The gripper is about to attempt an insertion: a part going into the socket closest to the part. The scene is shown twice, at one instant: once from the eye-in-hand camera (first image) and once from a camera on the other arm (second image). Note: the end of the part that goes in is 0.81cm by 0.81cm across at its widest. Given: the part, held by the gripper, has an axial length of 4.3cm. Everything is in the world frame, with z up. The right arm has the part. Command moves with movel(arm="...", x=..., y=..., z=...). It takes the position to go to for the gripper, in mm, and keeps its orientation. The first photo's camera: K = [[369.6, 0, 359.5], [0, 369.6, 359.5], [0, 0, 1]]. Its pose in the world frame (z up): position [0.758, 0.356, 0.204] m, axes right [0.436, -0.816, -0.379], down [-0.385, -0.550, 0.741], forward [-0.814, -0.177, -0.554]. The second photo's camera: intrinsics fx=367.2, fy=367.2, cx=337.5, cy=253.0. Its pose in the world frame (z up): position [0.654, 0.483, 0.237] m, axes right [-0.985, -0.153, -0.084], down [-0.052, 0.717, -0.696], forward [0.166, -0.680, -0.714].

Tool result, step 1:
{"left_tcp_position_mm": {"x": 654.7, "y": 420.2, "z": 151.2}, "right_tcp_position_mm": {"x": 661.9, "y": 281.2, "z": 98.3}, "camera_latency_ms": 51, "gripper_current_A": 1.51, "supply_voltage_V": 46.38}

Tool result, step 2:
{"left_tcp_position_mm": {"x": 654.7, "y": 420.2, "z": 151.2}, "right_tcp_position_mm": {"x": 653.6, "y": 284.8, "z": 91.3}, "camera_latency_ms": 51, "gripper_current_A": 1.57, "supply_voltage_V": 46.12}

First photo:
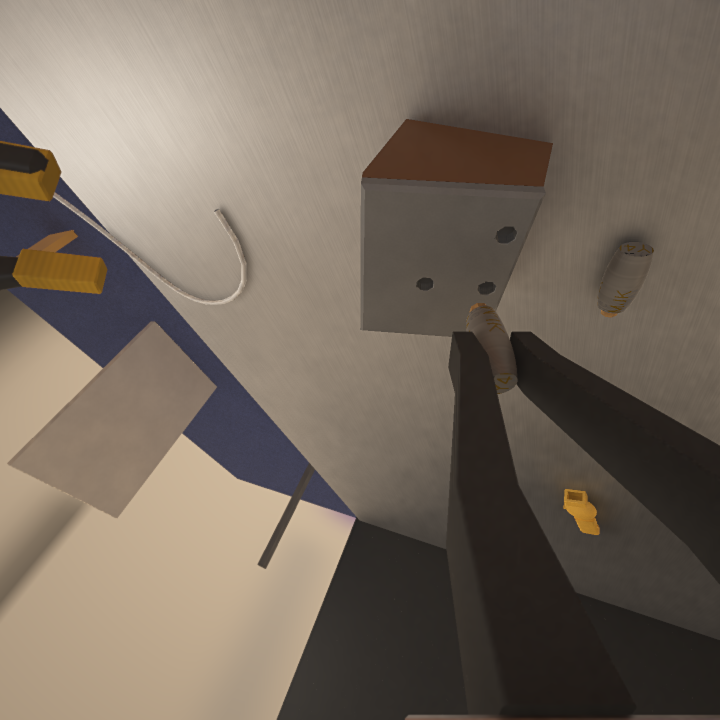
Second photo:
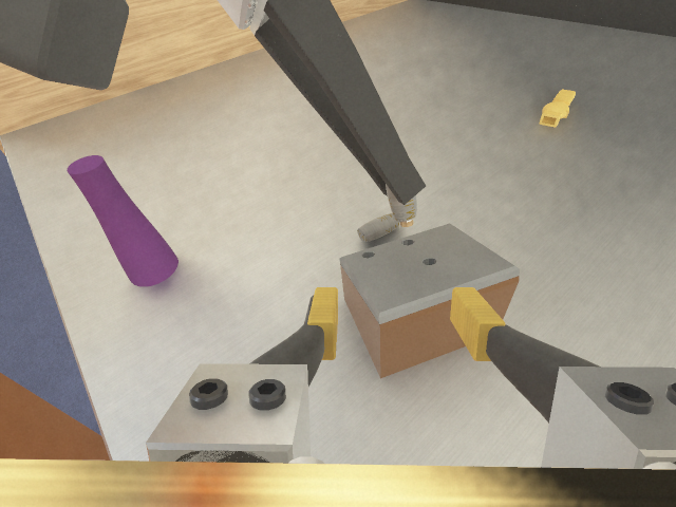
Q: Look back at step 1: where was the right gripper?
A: {"x": 661.9, "y": 281.2, "z": 98.3}

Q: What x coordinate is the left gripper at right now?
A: 654.7 mm

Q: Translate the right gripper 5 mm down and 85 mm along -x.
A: movel(arm="right", x=568.6, y=284.8, z=86.3)
